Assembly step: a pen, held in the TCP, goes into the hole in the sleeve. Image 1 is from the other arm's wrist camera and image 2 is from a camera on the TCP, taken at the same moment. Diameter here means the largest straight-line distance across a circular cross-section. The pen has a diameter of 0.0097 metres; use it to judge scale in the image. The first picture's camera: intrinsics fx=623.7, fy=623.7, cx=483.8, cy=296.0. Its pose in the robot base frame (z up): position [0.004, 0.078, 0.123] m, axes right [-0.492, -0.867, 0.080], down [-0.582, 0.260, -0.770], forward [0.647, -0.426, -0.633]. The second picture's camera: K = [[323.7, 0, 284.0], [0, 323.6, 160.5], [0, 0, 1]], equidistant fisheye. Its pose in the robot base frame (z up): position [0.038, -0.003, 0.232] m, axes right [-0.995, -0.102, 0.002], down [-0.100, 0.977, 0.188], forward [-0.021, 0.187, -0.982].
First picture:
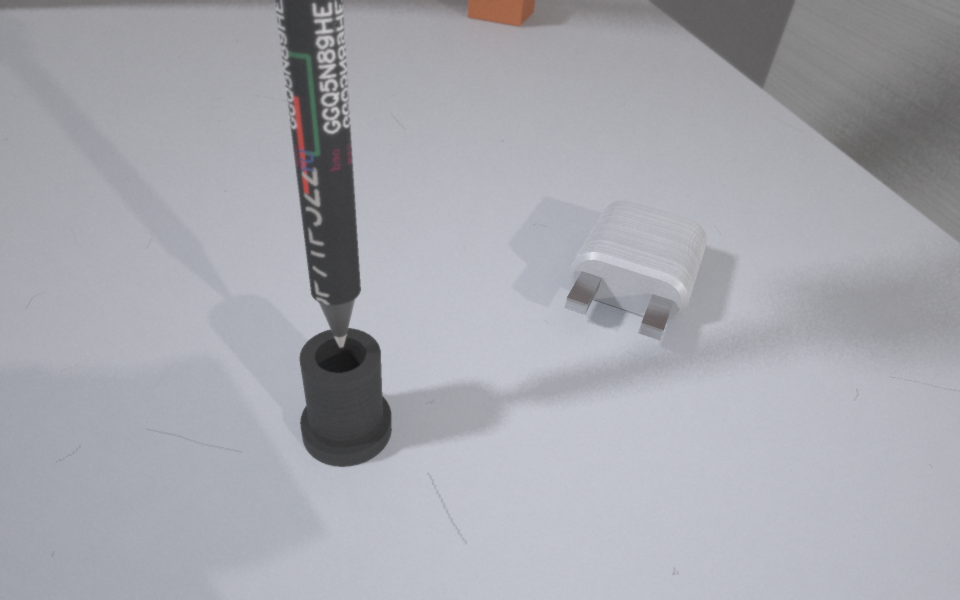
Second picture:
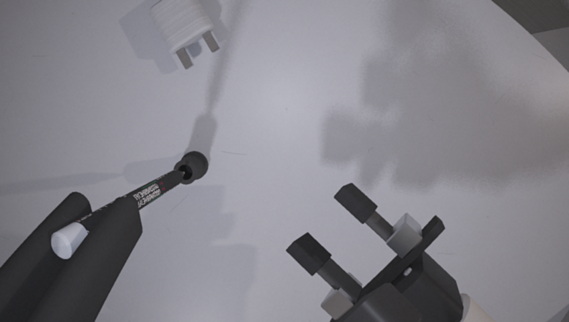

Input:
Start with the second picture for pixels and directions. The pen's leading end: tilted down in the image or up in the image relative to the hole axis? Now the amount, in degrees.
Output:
down, 1°

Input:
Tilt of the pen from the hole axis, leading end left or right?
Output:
right
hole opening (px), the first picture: [340, 354]
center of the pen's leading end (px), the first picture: [341, 346]
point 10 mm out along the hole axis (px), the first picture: [337, 320]
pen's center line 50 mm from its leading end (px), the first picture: [319, 117]
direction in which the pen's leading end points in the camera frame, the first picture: [-0.06, 0.81, 0.58]
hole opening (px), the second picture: [185, 172]
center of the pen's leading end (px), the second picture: [183, 172]
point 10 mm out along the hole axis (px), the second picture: [180, 175]
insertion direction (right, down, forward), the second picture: [0.00, -0.19, 0.98]
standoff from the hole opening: 2.4 mm
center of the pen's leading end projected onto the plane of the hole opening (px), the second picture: [184, 171]
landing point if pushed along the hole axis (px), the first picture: [342, 354]

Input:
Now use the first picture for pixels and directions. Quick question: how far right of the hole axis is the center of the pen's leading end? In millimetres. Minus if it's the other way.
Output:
0.3
